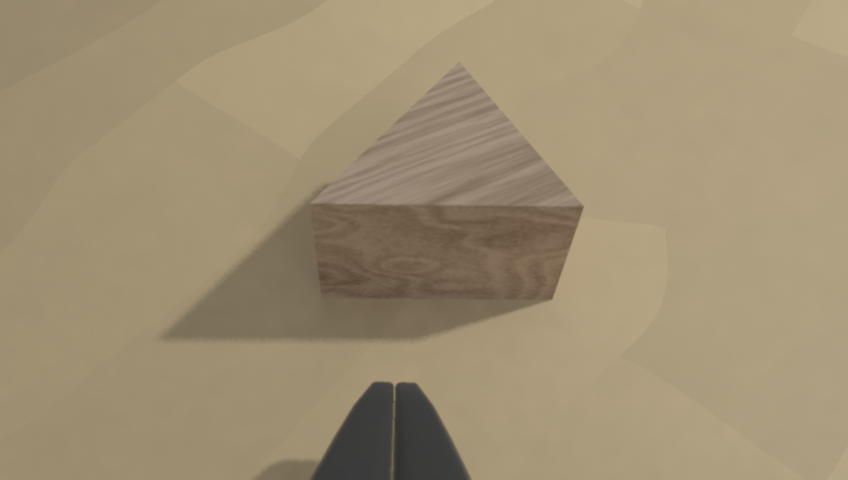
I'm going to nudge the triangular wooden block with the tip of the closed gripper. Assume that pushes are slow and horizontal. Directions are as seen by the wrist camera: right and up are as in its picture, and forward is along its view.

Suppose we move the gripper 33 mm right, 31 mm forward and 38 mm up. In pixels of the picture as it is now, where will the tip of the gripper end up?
(527, 224)

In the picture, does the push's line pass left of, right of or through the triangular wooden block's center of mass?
Right of it

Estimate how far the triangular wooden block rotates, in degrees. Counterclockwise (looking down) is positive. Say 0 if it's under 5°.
26
